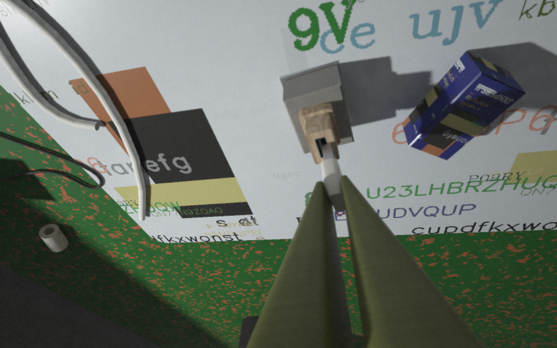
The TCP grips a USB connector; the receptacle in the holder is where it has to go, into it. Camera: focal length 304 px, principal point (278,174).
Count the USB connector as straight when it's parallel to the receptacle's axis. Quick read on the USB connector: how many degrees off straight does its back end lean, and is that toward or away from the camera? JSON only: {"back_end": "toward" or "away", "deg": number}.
{"back_end": "away", "deg": 3}
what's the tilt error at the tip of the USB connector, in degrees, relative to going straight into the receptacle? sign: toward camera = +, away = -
+3°
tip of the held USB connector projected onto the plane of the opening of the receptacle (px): (328,151)
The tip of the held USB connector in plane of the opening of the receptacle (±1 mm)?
yes
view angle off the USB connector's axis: 46°
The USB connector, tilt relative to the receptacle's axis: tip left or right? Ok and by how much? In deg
2° left
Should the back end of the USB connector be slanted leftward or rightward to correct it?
It should be slanted leftward.
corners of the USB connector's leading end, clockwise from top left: (321,145), (330,142), (336,159), (327,161)
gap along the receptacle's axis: 0.5 mm
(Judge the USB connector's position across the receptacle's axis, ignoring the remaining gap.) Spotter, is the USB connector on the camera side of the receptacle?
No
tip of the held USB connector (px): (328,152)
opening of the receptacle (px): (322,147)
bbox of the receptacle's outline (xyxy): [314, 137, 330, 157]
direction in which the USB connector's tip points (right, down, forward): [-0.02, -0.75, 0.66]
